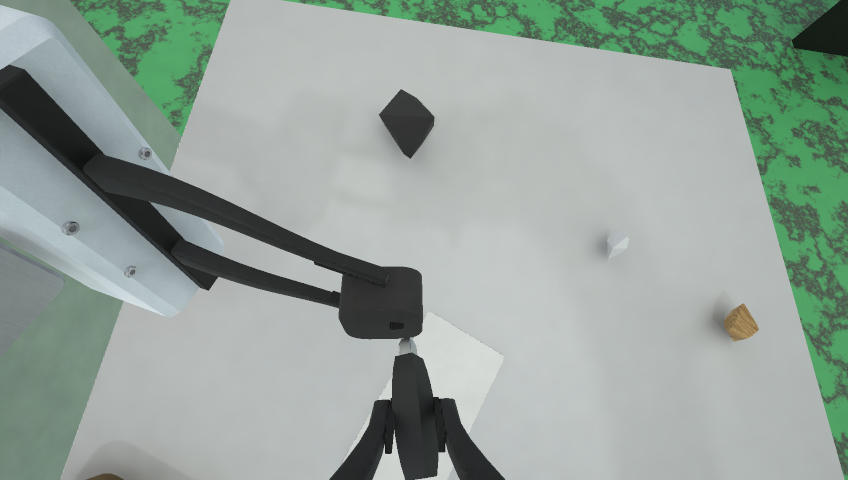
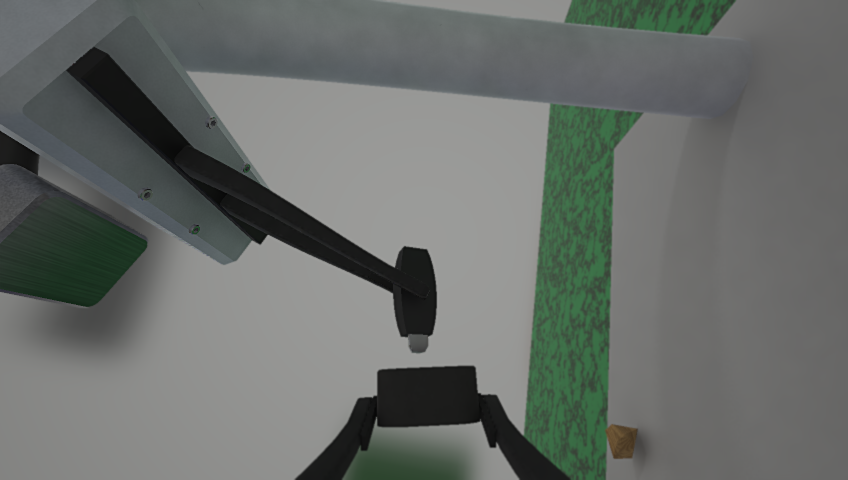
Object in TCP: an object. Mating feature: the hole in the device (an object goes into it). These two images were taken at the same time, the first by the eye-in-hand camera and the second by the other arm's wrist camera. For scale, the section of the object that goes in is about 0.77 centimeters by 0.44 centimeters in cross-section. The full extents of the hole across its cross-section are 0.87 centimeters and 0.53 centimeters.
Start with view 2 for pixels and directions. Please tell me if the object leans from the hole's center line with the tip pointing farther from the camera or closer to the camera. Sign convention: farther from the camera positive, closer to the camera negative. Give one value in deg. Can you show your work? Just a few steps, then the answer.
Tip at (417, 352)
30 mm back along its center line: (414, 275)
If it were straight, that would be at (414, 272)
The difference has a component of 2.0 px farther from the camera
At about 0.68 px/mm, that's 2.0 / 0.68 = 2.9 mm
Its rear end leans asin(2.9 / 30) = 6° that way, so its tip points closer to the camera
Answer: -6
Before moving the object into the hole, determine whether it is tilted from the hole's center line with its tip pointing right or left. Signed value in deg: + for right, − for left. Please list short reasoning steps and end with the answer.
Tip at (417, 352)
30 mm back along its center line: (414, 275)
If it were straight, that would be at (414, 272)
The difference has a component of 0.9 px left
At about 2.53 px/mm, that's 0.9 / 2.53 = 0.4 mm
Its rear end leans asin(0.4 / 30) = 1° that way, so its tip points right
Answer: 1
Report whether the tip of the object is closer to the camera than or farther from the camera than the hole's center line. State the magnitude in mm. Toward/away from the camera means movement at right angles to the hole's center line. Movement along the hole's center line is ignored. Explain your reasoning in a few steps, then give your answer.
View 2: tip at (417, 352), hole at (424, 369)
View 1: tip at (407, 340), hole at (396, 325)
Let g be the gap along the axis, d the offset away from view 2's camera, and s the offset to the right in view 2
s ≈ -2.4 mm
In view 2 it looks 5.8 mm out along the axis: 1.0 g - 0.03 d = 5.8
In view 1 it looks 3.8 mm across the axis (right is positive): 1.0 d + 0.01 s = 3.8
Solving: g = 5.9 mm, d = 3.8 mm
Answer: Farther, 3.8 mm
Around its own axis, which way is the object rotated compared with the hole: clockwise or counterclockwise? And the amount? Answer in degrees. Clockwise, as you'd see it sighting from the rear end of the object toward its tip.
Counterclockwise, 22°
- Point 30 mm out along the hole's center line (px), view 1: (395, 417)
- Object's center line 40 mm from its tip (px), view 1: (421, 474)
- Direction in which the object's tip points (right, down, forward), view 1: [-0.12, -0.84, 0.53]
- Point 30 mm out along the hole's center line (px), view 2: (421, 285)
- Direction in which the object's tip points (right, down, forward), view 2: [0.05, 0.89, -0.44]
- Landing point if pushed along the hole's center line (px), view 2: (417, 369)
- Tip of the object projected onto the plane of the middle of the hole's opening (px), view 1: (407, 323)
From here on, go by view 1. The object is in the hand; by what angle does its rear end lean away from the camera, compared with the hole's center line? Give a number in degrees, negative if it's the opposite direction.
-1
